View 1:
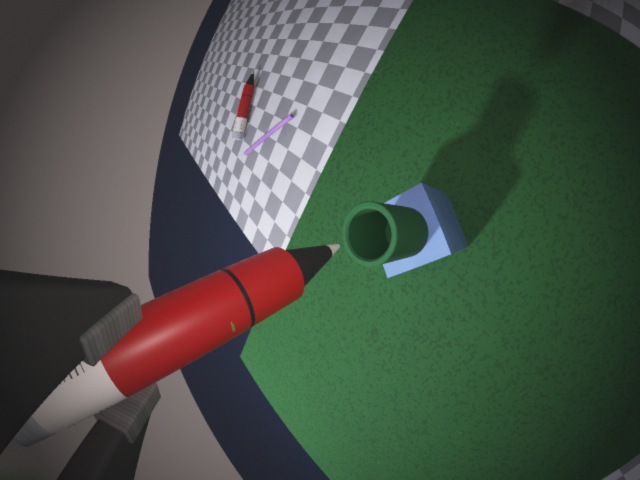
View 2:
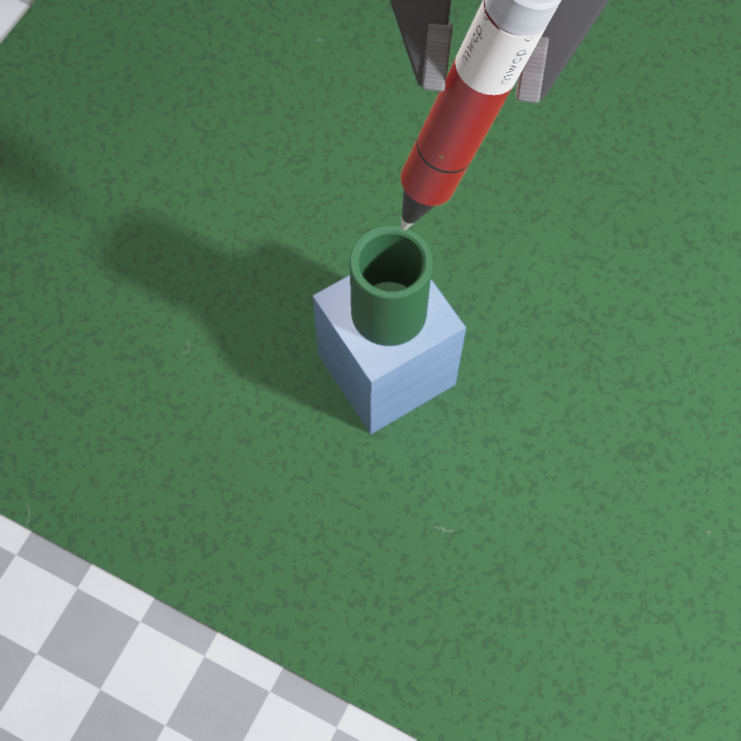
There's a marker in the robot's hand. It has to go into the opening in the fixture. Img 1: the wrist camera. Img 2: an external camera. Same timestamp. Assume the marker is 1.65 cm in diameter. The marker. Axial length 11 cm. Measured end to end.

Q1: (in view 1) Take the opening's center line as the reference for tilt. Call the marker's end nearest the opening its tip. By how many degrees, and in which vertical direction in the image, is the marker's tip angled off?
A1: 14.3° up

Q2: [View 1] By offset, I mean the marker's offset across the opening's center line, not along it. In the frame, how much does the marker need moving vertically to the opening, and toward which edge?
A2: 3.6 mm, toward the top edge
